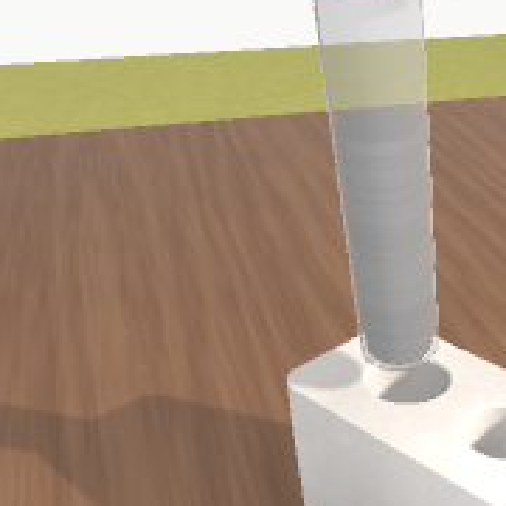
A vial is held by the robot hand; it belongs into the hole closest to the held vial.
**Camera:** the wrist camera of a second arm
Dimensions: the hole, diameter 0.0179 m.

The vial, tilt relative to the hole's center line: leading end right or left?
right
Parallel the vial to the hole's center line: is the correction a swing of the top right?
yes
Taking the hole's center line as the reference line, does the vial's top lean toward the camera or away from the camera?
toward
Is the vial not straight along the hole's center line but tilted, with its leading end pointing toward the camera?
no
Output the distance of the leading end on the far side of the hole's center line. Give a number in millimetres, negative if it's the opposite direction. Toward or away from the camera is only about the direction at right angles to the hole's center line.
-2
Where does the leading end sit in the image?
(400, 349)
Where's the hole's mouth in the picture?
(407, 378)
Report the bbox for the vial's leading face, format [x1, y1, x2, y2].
[366, 329, 434, 371]
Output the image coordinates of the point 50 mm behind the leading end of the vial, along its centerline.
(375, 82)
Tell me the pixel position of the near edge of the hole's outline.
(407, 402)
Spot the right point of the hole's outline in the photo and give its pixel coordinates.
(449, 378)
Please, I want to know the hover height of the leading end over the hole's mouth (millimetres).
8 mm
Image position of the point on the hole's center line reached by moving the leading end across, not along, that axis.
(406, 345)
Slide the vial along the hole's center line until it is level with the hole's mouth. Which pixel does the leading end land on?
(400, 382)
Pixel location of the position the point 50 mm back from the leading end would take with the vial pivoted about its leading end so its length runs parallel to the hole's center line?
(394, 71)
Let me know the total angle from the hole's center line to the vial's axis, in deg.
7 degrees
